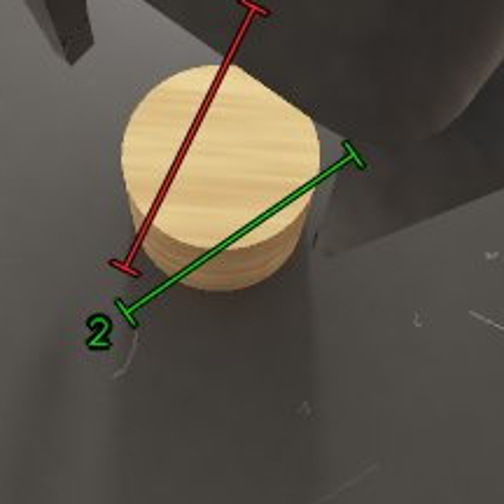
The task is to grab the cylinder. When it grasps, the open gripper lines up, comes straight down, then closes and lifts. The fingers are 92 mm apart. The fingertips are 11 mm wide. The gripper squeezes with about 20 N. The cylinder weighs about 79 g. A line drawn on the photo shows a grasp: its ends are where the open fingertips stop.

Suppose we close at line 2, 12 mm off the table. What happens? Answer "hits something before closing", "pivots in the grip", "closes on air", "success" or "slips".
success
